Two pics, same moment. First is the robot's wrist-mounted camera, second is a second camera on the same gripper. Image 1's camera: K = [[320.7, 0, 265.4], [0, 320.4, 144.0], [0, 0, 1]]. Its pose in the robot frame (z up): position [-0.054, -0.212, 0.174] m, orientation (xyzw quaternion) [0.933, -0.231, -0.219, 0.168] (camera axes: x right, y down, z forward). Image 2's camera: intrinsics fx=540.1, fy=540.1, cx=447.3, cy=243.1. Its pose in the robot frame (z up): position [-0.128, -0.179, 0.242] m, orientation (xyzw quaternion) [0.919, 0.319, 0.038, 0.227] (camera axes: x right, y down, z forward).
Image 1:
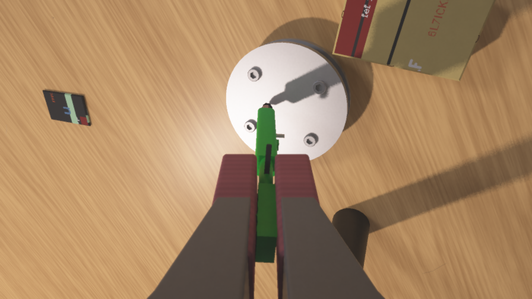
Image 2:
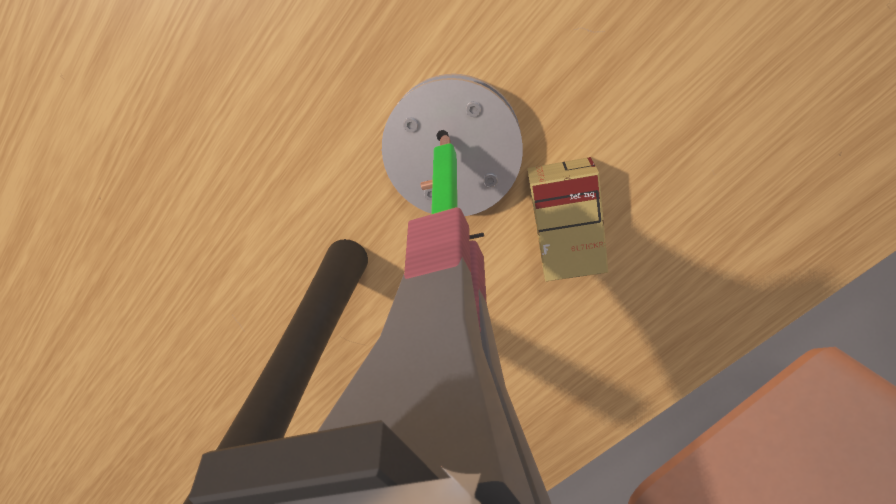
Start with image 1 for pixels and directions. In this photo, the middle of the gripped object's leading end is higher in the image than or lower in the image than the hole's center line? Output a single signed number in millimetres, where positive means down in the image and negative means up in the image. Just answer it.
-1.2

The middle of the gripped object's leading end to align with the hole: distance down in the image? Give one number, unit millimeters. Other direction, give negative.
+1.2

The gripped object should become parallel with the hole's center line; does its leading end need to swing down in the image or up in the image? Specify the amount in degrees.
down, 3°

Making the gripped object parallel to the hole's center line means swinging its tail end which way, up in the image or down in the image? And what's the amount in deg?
up, 3°

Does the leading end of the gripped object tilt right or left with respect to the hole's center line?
left

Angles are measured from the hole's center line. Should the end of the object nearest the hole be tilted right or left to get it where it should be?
right
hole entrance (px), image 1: (267, 107)
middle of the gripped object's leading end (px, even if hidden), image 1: (265, 106)
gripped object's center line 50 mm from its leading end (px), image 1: (265, 180)
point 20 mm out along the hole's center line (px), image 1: (248, 126)
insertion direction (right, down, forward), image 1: [0.33, -0.42, 0.85]
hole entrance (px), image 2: (442, 136)
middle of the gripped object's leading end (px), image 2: (445, 136)
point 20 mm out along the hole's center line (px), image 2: (437, 152)
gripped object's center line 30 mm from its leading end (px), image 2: (444, 193)
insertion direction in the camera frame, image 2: [0.07, -0.44, 0.89]
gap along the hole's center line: 2.1 mm
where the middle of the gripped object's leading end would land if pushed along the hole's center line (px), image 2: (445, 135)
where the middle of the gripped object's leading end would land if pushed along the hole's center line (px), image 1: (267, 105)
